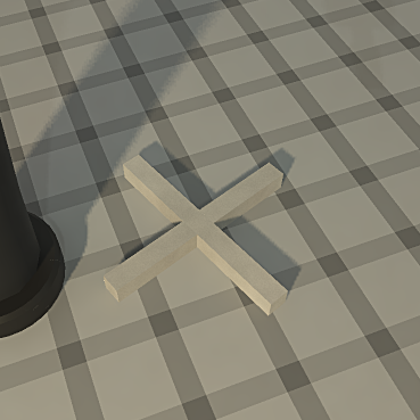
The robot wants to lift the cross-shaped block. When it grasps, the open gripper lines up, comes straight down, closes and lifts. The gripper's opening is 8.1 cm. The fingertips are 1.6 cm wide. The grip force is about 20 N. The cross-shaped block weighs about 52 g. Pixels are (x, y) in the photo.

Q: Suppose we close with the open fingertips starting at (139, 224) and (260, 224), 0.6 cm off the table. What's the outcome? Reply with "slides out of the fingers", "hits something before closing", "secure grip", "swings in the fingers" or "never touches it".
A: secure grip
